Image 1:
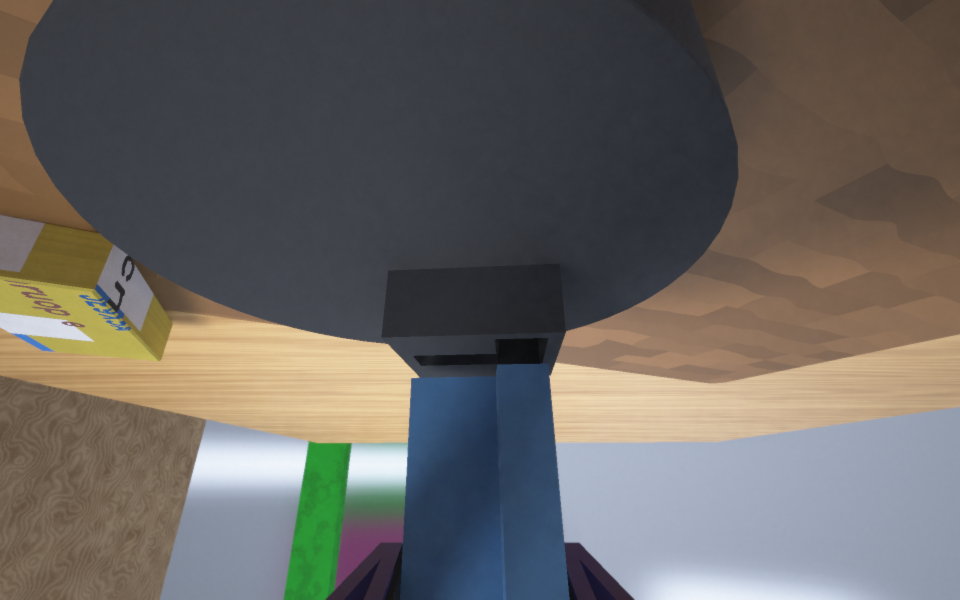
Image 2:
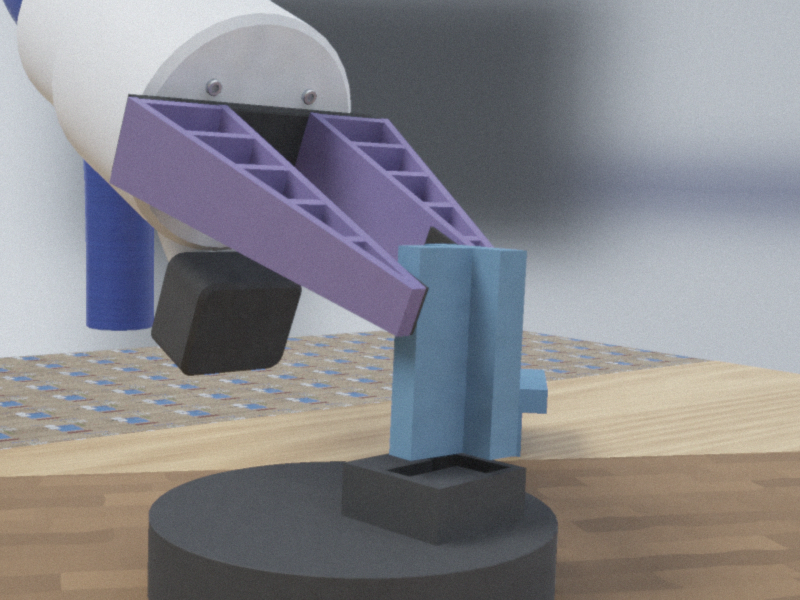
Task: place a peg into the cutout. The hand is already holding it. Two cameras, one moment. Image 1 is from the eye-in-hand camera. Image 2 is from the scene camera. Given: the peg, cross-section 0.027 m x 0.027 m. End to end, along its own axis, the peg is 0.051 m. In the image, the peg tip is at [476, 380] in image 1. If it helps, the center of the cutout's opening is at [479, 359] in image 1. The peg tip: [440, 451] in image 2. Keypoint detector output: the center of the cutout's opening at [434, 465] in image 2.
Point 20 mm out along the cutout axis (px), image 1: [479, 459]
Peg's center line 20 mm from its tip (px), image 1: [478, 482]
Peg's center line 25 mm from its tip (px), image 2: [444, 352]
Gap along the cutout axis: 4 mm
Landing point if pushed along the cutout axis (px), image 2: [439, 467]
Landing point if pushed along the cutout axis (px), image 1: [476, 362]
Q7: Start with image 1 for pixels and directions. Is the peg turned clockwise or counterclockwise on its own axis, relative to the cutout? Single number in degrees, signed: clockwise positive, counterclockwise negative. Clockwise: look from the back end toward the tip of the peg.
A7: +5
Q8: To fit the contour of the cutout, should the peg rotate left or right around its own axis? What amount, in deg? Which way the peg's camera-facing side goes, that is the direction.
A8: 5 deg left
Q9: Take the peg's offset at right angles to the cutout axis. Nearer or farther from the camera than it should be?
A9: farther
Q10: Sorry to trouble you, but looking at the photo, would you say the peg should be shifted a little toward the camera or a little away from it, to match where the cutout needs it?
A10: toward
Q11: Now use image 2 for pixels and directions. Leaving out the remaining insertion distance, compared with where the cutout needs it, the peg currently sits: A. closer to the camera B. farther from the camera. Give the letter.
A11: A
